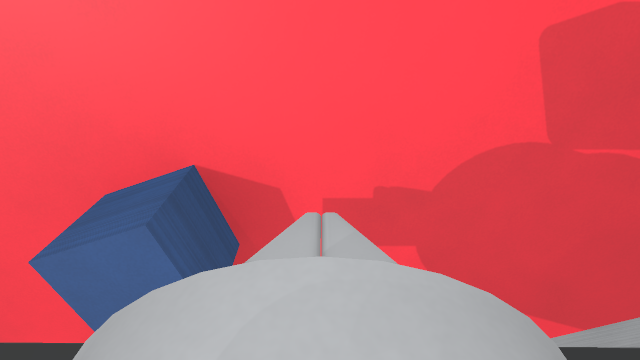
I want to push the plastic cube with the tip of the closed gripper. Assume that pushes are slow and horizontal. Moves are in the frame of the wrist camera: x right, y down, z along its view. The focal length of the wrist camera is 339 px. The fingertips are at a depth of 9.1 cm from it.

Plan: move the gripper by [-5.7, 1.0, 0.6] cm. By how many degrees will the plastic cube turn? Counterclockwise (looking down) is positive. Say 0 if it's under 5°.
42

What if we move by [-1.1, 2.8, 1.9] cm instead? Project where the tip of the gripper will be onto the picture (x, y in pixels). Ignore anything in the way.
[286, 299]

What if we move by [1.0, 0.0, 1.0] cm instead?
[353, 216]

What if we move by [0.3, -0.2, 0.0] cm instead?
[332, 214]
